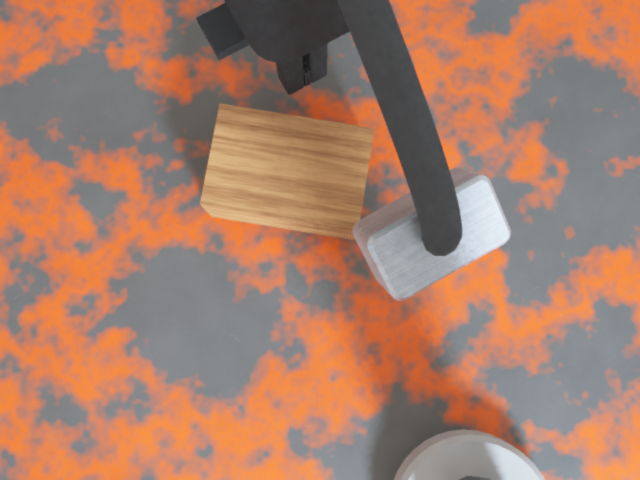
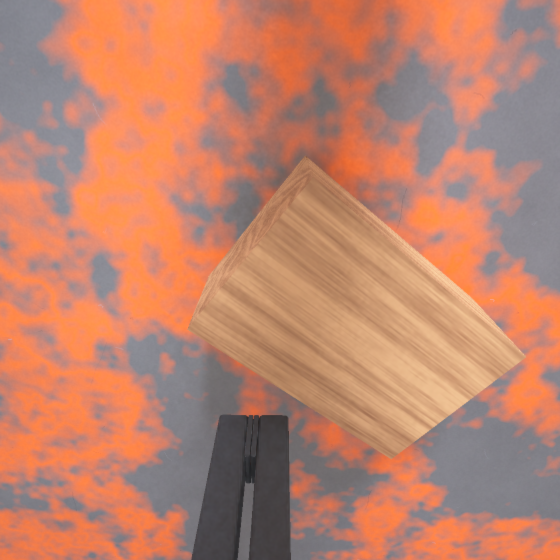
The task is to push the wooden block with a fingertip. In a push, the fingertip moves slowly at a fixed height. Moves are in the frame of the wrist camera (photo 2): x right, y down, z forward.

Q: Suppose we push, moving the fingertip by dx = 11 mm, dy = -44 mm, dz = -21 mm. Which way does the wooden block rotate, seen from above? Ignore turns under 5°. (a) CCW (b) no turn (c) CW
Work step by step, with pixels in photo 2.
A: The push goes from [254, 428] to [282, 317].
In photo 2, it goes mostly up.
The center of mass is at [349, 311]. Projected to the push's height, it's at [354, 326].
The push's line passes left of the center of mass.
Pushing up, left of the center of mass, turns it clockwise.
Answer: c

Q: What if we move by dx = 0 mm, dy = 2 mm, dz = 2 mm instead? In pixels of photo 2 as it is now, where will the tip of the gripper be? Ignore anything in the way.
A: [254, 430]

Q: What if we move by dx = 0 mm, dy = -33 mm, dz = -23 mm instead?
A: [249, 352]

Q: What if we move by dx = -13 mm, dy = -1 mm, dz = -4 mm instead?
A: [218, 429]

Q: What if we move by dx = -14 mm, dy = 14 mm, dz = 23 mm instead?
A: [225, 439]

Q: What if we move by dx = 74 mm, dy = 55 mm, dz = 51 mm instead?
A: [405, 497]

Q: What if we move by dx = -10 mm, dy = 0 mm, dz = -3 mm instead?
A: [226, 431]
